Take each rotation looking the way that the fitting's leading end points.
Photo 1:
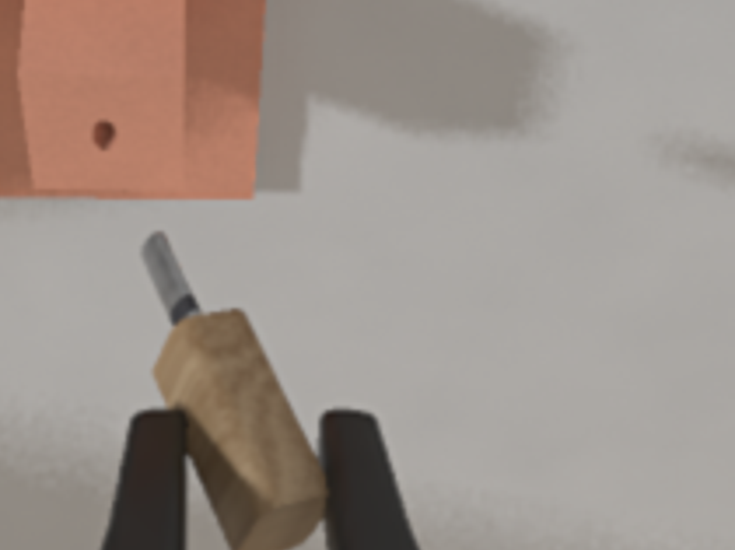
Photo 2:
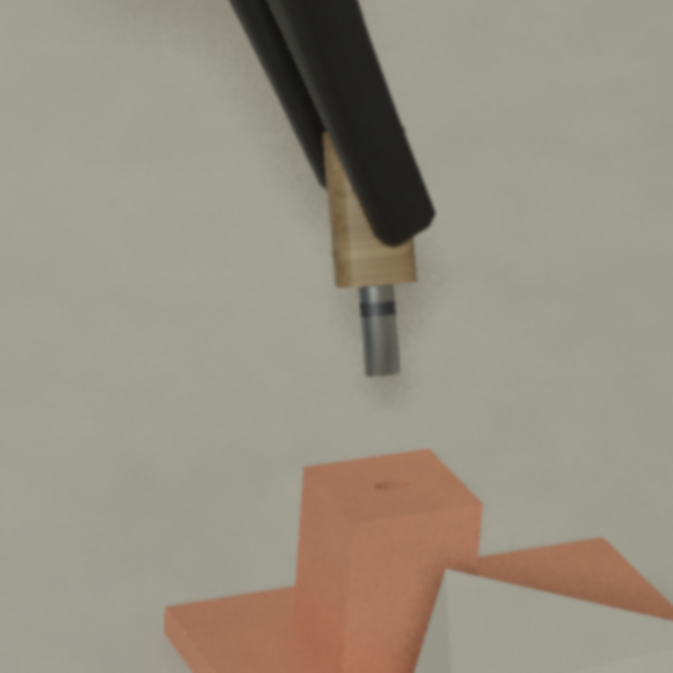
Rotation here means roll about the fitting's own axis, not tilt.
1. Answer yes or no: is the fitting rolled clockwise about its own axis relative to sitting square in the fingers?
yes

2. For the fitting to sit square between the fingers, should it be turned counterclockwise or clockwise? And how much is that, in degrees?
counterclockwise, 17°
